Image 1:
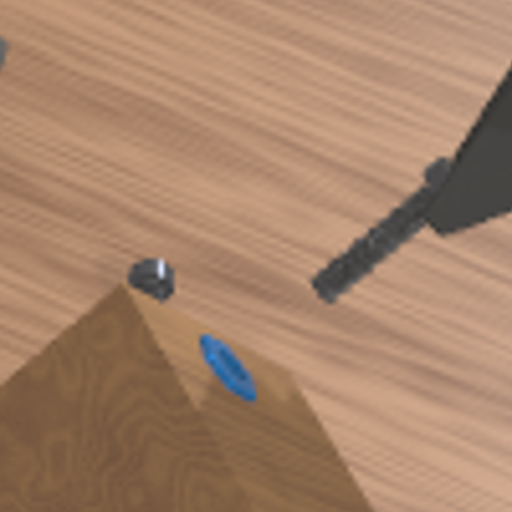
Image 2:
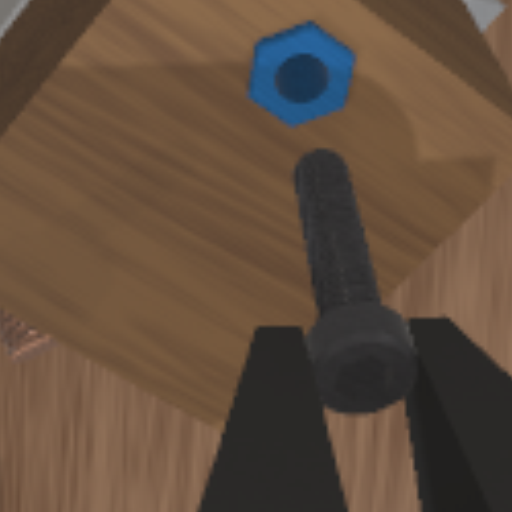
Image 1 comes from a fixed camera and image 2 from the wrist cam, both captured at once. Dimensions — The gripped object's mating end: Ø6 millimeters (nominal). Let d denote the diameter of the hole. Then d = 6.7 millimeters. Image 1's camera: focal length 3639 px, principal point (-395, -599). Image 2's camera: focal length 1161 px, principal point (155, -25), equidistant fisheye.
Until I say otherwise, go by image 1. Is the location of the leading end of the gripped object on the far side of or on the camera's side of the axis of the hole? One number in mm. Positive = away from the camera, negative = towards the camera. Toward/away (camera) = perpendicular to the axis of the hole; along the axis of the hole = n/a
0
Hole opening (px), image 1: (231, 364)
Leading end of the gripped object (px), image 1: (320, 291)
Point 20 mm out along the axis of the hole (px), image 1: (316, 294)
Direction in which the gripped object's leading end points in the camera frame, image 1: [-0.70, 0.68, 0.22]
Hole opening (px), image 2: (302, 78)
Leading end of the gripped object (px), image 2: (320, 171)
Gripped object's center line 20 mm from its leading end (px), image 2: (345, 287)
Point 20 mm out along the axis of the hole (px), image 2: (321, 166)
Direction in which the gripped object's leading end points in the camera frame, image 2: [0.01, -0.38, 0.92]
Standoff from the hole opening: 21 mm
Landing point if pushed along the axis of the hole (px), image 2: (299, 79)
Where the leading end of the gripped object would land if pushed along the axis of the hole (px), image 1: (231, 365)

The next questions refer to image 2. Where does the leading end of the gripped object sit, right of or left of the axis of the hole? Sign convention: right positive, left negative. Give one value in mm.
0
